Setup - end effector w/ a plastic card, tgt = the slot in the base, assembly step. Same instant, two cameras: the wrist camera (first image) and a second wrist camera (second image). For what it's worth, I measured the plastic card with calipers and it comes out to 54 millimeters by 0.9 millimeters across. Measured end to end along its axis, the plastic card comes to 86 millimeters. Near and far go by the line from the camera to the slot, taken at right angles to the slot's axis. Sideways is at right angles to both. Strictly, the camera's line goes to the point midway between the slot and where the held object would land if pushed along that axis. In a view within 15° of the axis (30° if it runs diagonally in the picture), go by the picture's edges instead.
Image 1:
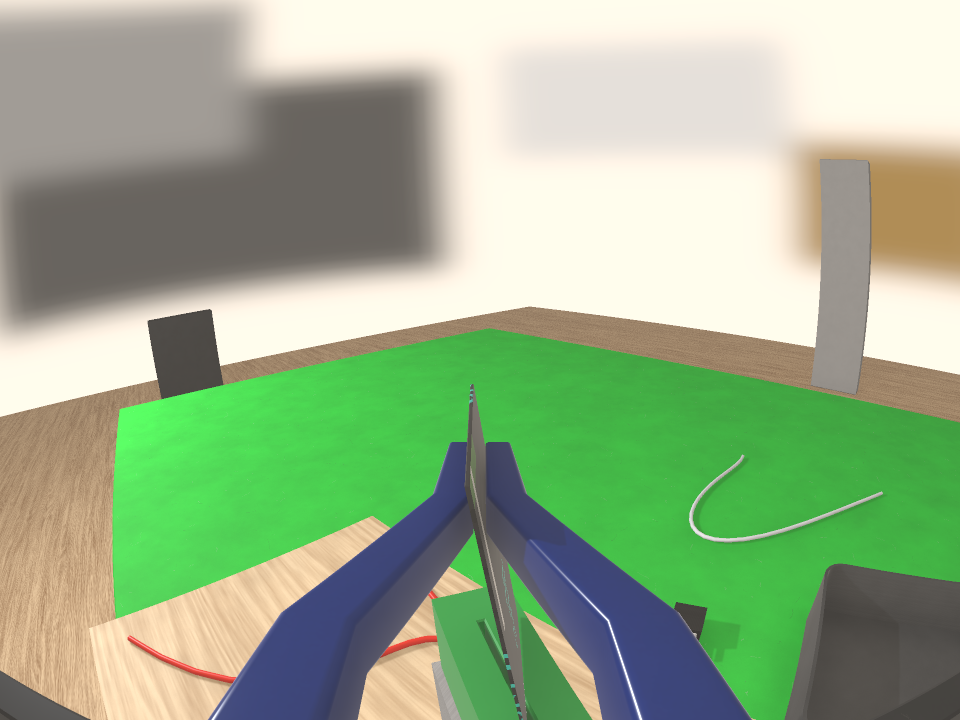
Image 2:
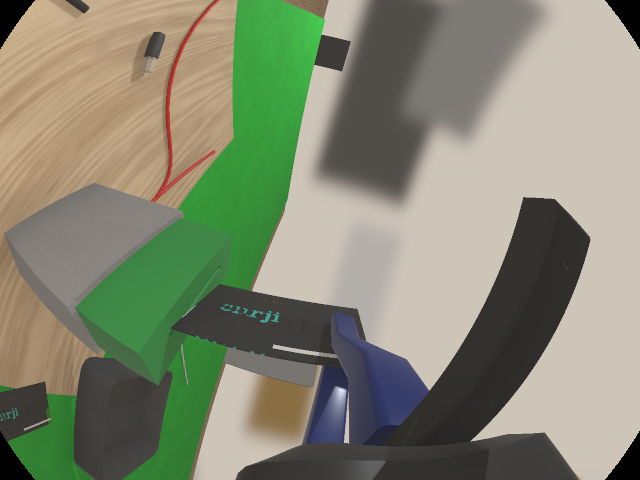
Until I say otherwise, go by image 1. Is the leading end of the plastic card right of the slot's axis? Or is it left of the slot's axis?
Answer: right
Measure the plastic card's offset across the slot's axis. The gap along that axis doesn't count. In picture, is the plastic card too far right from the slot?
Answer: Yes
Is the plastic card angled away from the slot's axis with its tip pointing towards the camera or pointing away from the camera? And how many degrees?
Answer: away, 1.2°
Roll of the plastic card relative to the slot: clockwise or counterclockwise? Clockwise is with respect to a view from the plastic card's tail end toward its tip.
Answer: clockwise
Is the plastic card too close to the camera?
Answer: No.
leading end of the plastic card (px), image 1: (521,672)
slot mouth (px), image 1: (509,676)
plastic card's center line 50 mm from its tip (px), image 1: (496,553)
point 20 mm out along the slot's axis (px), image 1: (508,634)
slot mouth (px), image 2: (197,296)
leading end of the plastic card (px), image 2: (198,302)
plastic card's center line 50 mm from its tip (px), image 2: (291,323)
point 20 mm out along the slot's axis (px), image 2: (232,309)
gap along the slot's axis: 0.0006 m
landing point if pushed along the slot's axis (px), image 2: (198,302)
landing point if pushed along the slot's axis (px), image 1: (521,673)
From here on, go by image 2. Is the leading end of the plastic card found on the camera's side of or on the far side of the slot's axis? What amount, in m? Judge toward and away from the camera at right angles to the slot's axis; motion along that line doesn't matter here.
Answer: far side, 0.0028 m
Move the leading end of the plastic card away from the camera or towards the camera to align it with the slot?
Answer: towards
